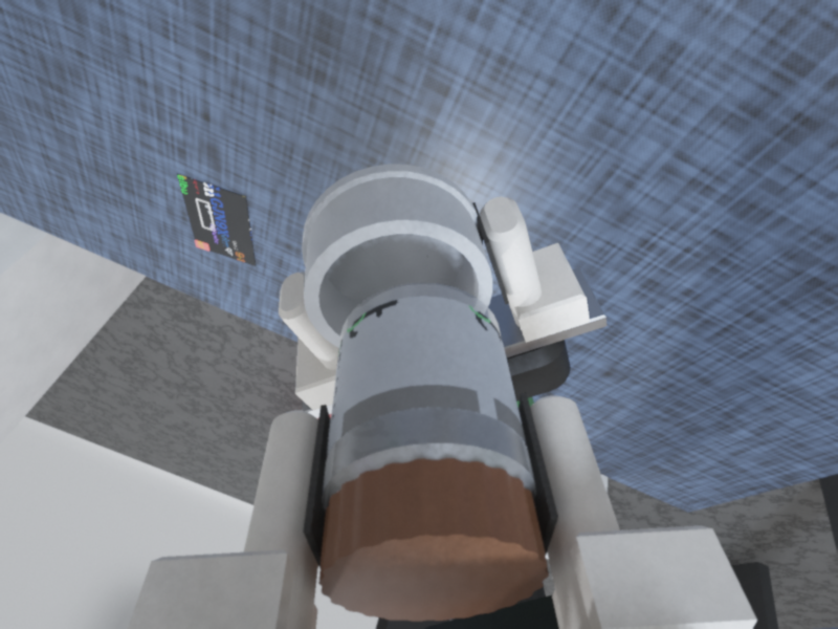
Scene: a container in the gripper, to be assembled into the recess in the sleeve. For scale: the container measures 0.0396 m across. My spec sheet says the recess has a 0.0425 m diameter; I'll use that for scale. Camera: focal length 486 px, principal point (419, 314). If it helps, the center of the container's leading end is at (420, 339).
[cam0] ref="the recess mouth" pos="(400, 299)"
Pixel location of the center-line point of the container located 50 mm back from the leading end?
(431, 541)

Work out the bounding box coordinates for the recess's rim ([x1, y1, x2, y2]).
[319, 233, 477, 351]

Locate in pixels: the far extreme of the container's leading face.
(425, 384)

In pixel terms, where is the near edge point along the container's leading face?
(413, 284)

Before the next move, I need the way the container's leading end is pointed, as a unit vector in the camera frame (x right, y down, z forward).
[-0.04, -0.67, 0.74]

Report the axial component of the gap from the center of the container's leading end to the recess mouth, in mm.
12.6 mm

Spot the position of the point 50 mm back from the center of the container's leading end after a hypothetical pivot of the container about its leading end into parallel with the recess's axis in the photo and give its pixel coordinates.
(452, 545)

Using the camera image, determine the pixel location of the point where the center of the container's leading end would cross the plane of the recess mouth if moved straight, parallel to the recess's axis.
(414, 304)

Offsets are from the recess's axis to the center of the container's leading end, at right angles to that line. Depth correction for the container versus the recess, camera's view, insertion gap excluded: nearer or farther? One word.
nearer

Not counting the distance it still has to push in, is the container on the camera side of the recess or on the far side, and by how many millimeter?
On the far side, 2.6 mm.

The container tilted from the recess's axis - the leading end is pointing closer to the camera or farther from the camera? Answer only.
Farther

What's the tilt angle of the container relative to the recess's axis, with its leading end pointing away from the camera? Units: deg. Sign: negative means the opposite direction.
3
